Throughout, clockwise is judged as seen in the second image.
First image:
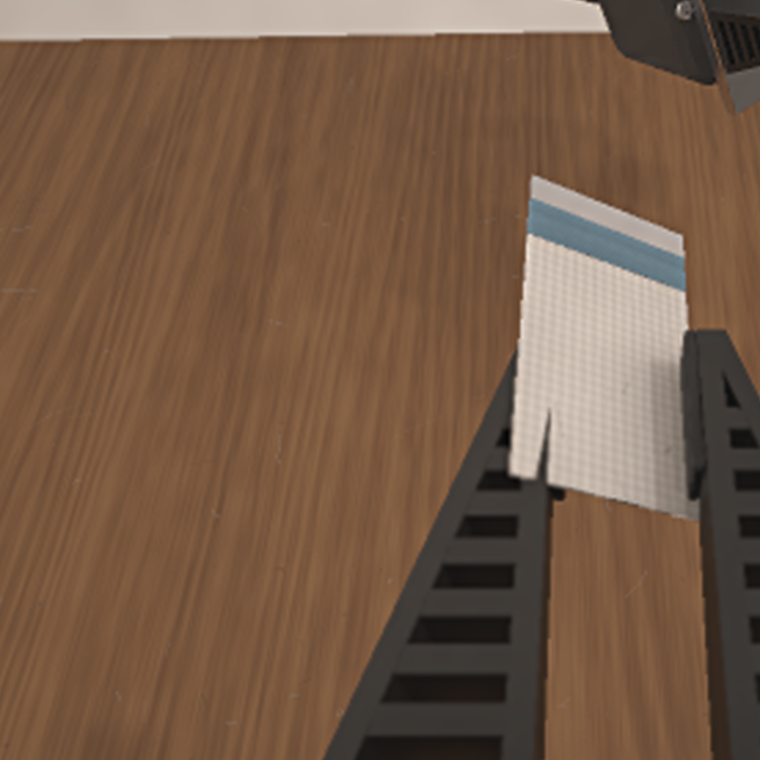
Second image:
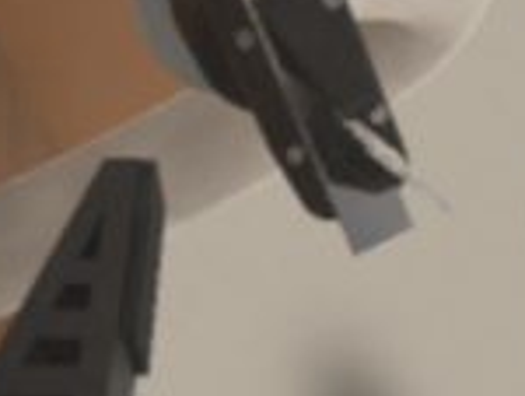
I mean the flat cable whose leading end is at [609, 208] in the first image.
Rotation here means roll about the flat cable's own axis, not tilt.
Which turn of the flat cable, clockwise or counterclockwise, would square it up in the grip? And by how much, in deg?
Clockwise, 28°

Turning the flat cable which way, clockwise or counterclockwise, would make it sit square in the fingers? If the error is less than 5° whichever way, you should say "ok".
Clockwise
